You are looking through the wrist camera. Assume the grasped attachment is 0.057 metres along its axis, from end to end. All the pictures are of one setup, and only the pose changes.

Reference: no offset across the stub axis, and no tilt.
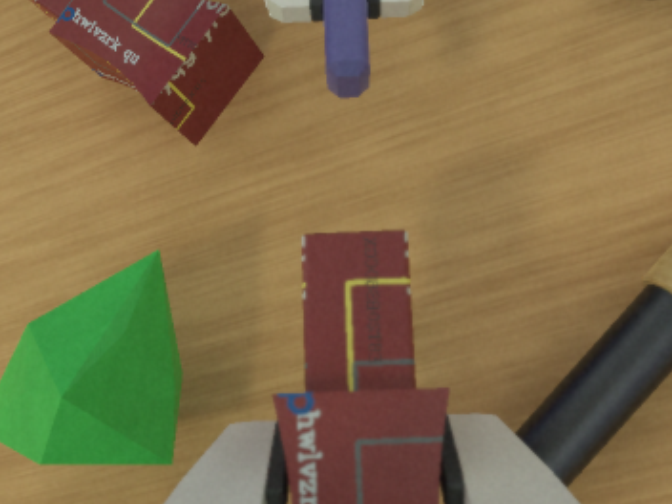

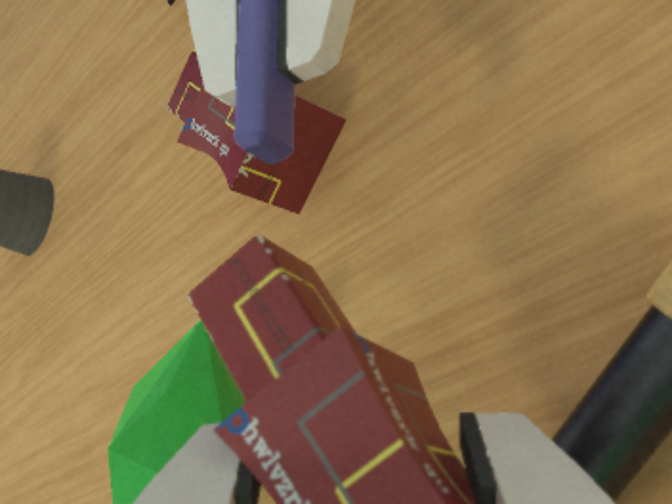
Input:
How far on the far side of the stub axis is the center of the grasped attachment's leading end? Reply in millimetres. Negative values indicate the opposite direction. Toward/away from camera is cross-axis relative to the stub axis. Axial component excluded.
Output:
-1.8
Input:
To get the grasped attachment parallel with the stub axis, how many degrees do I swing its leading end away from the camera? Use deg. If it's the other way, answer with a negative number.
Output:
-18
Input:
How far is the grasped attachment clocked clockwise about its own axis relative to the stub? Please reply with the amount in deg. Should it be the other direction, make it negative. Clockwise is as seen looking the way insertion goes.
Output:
8
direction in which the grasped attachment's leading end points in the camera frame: [-0.49, -0.74, 0.46]
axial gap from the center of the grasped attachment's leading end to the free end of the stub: 22.5 mm

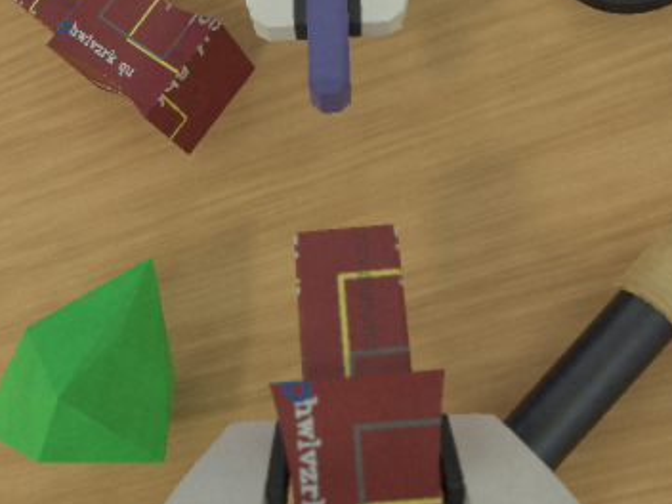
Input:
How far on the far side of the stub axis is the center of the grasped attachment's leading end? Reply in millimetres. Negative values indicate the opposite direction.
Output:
-3.8
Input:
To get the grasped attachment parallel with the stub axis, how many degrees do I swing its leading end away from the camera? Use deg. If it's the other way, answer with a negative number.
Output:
-6
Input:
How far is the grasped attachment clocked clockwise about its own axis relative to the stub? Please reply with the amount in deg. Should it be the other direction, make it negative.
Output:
-1
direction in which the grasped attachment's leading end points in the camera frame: [-0.07, -0.95, 0.31]
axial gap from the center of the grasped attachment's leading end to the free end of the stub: 26.0 mm

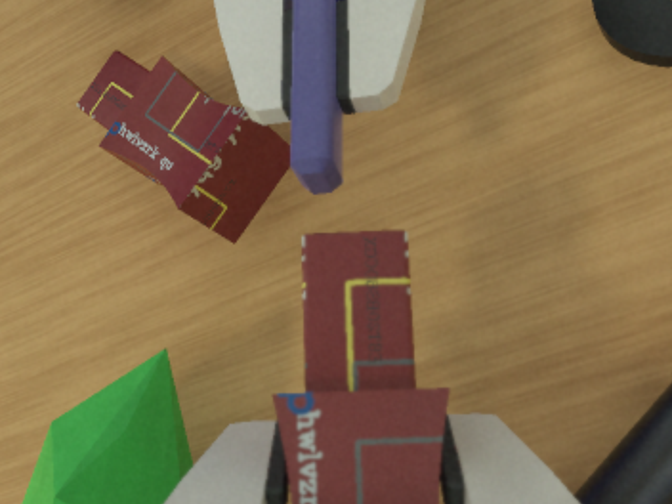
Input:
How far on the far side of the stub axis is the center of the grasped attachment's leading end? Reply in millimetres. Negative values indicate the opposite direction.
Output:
-1.5
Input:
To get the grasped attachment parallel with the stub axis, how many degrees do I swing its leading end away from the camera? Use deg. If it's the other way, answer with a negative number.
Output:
6
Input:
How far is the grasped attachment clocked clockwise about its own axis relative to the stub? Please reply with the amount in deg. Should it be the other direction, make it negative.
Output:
11
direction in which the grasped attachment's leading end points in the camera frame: [-0.03, -0.97, 0.22]
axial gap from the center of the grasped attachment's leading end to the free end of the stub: 11.5 mm

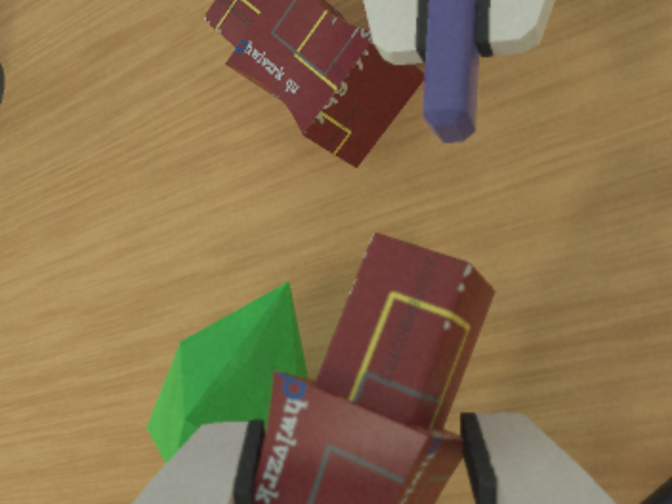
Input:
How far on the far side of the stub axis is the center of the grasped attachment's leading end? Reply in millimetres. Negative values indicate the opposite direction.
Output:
-2.8
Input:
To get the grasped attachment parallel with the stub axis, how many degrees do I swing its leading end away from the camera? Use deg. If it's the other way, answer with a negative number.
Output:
5
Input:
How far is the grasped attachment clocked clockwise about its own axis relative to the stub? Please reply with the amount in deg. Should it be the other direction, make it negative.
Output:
-1
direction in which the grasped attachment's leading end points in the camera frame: [0.37, -0.93, 0.05]
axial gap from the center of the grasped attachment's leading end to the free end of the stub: 20.4 mm

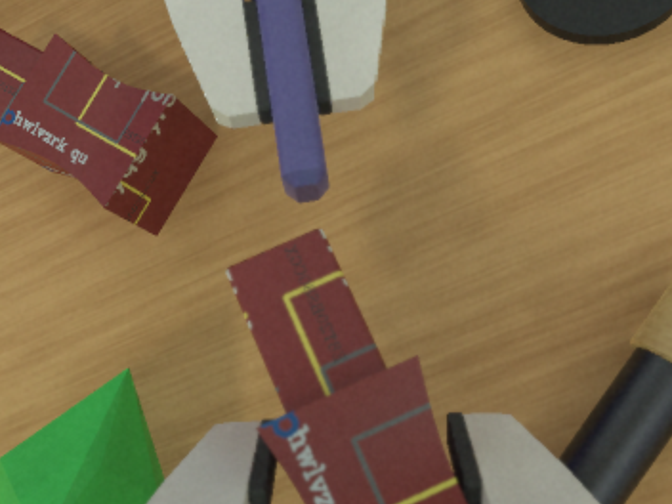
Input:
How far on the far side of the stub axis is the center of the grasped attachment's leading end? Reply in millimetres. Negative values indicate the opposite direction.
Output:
2.7
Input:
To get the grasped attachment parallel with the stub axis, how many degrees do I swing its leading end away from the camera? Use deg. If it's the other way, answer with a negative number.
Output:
-1
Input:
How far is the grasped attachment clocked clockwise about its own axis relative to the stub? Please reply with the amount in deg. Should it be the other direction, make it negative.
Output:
0
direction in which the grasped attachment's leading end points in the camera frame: [-0.41, -0.88, 0.23]
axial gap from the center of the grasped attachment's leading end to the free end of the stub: 9.5 mm

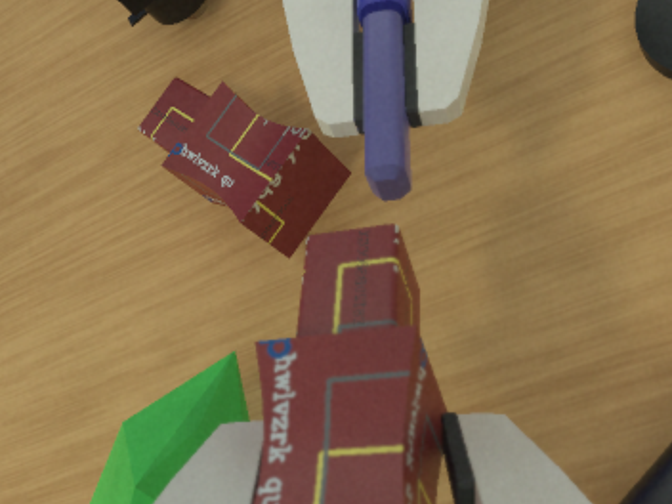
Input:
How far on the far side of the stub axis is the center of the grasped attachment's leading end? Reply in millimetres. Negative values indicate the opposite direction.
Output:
1.6
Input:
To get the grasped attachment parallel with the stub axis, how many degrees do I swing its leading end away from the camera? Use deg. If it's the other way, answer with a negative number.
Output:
-15
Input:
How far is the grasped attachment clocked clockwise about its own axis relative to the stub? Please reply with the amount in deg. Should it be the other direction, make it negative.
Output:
-2
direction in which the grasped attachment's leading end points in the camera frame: [0.07, -0.80, 0.59]
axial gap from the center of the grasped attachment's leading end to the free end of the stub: 12.6 mm

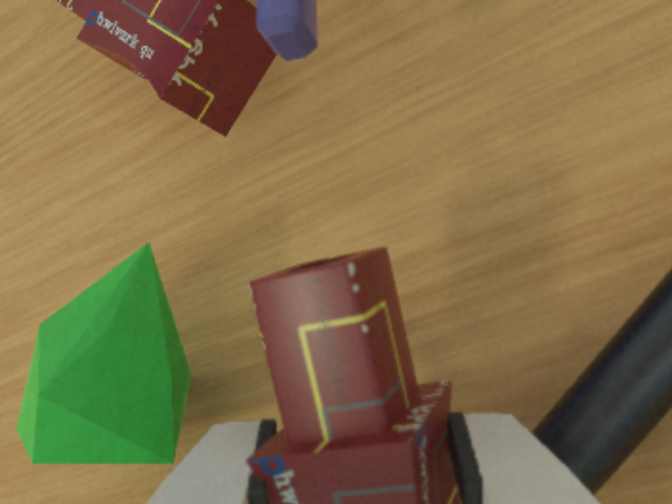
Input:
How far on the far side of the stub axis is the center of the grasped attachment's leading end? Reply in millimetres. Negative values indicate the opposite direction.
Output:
4.2
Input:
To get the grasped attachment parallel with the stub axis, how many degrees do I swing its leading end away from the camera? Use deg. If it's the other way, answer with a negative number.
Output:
18
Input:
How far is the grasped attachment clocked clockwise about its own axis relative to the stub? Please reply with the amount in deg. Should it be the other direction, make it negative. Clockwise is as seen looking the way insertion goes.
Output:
-5
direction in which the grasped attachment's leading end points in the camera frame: [-0.22, -0.97, -0.09]
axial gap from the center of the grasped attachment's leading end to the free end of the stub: 30.4 mm
